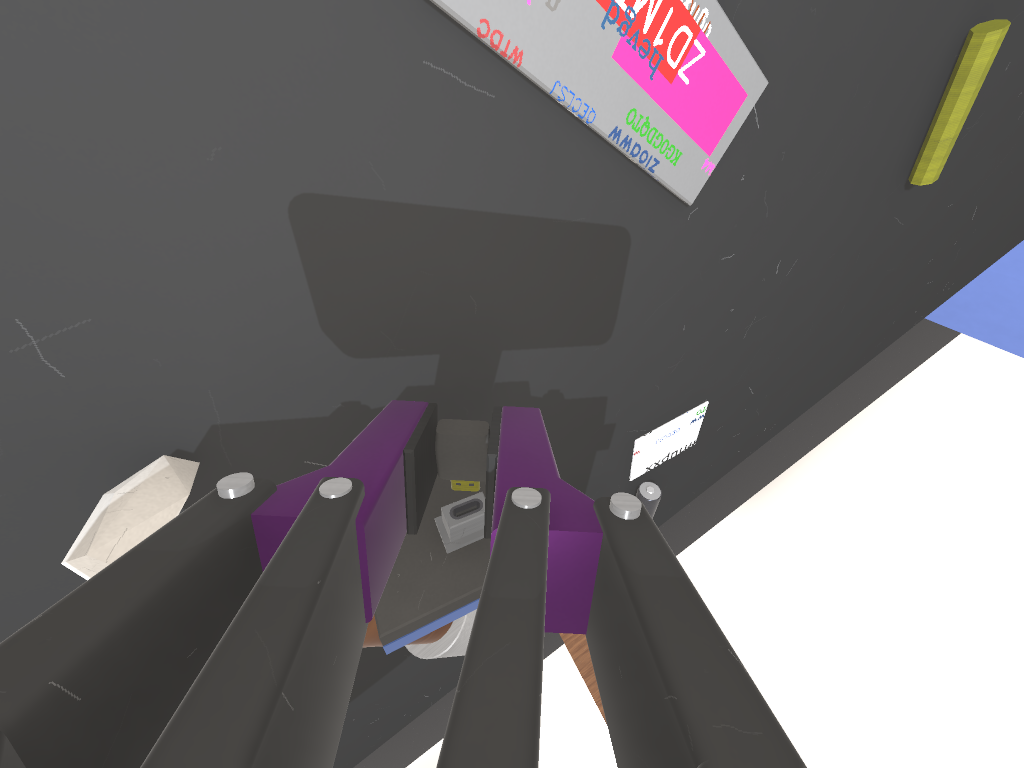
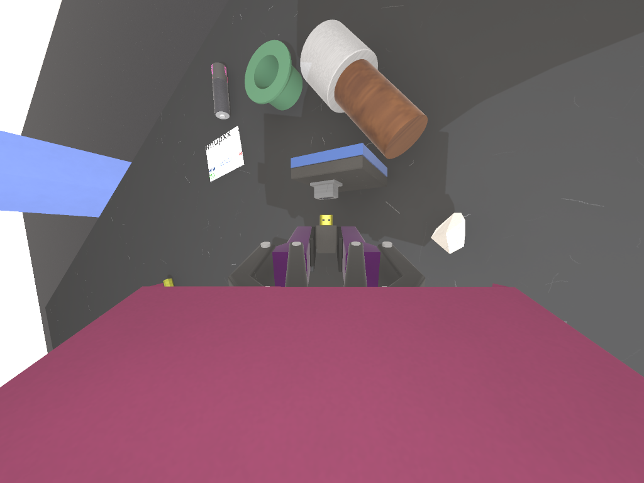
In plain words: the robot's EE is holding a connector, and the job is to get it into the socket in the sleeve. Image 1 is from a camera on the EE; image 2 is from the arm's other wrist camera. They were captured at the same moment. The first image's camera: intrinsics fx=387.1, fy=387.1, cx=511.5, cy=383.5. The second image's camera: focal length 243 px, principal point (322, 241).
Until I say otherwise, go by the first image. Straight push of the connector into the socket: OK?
Not yet. Turn the connector 28° counterclockwise, as seen from its rear end. Then push it straight in.

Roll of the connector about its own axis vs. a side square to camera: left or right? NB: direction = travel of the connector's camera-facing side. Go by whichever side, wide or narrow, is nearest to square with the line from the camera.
Left
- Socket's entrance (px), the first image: (466, 508)
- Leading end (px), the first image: (465, 487)
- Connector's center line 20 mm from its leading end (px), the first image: (463, 440)
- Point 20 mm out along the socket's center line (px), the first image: (464, 467)
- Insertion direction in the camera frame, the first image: [-0.05, 0.77, 0.64]
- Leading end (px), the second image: (326, 214)
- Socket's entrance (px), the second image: (326, 198)
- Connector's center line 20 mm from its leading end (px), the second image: (326, 245)
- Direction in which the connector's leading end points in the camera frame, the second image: [0.00, -1.00, 0.00]
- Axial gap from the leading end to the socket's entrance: 11 mm
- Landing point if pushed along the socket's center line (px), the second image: (326, 198)
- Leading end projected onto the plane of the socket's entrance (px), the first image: (466, 509)

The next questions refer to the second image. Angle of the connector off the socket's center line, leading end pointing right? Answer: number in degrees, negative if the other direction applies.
0
